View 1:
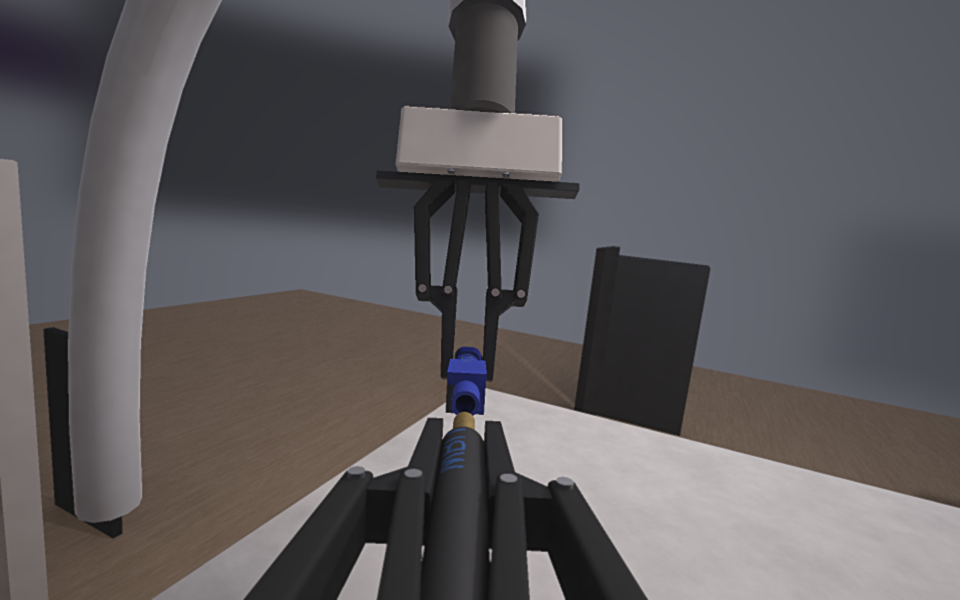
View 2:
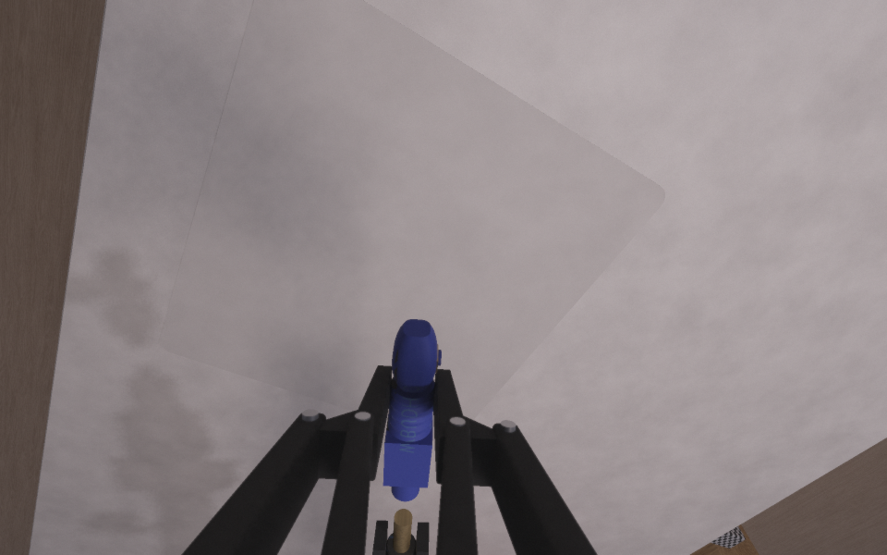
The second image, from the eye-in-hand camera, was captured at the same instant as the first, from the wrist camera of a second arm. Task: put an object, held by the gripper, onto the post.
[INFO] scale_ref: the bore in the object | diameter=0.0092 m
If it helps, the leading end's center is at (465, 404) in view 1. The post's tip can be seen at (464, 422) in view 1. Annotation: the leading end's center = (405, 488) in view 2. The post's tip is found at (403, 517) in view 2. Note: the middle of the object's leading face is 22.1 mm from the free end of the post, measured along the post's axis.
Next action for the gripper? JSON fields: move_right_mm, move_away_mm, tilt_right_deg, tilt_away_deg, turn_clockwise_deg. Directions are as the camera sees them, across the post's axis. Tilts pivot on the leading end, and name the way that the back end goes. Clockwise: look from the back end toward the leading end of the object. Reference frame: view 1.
{"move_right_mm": 0.0, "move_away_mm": 0.0, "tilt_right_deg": 0, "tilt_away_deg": 0, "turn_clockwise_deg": 0}
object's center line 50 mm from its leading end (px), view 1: (466, 374)
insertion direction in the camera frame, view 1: [0.01, 0.11, -0.99]
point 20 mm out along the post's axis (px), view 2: (405, 491)
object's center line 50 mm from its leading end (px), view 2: (410, 411)
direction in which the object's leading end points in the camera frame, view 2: [-0.09, 0.87, 0.49]
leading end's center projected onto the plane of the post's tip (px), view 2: (403, 517)
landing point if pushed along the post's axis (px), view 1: (464, 422)
